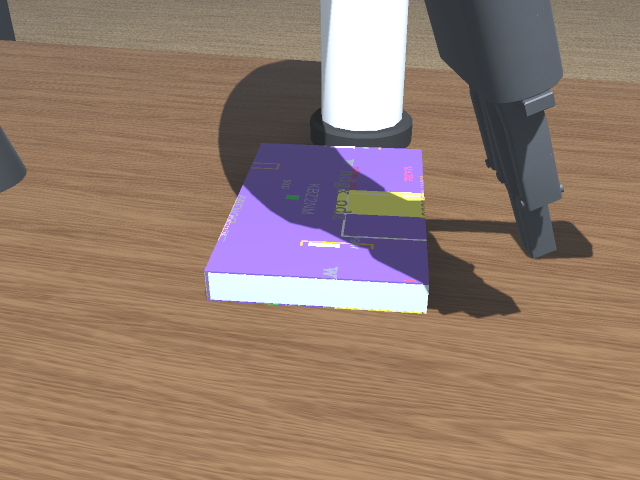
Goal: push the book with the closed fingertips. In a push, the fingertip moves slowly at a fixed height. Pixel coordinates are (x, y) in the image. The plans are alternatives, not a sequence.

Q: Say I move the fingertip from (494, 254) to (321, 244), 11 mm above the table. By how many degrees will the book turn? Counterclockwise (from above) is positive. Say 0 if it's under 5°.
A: -29

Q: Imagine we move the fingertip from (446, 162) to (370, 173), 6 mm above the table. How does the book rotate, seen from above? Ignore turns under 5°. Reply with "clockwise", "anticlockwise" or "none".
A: anticlockwise

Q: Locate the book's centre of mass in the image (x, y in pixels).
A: (330, 213)

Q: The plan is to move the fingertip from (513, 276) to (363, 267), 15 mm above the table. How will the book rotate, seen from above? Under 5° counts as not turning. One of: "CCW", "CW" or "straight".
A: CW

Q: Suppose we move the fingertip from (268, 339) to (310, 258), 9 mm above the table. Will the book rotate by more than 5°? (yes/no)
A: no

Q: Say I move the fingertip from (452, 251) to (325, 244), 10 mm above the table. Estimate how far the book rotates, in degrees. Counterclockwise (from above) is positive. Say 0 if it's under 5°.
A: -28

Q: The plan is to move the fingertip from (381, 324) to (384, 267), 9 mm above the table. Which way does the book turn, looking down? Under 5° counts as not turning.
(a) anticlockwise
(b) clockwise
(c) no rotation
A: a

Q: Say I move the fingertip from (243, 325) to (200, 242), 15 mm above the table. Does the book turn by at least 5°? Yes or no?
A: Yes

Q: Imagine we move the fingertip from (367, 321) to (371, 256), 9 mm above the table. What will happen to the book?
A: It slides, and turns counterclockwise by about 10° (seen from above).

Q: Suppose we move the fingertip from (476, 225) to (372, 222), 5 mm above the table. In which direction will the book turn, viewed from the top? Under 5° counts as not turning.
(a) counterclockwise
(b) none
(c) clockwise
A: b

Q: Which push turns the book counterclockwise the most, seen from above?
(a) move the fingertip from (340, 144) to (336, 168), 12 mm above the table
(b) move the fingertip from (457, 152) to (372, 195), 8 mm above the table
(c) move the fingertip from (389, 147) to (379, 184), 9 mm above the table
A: (b)
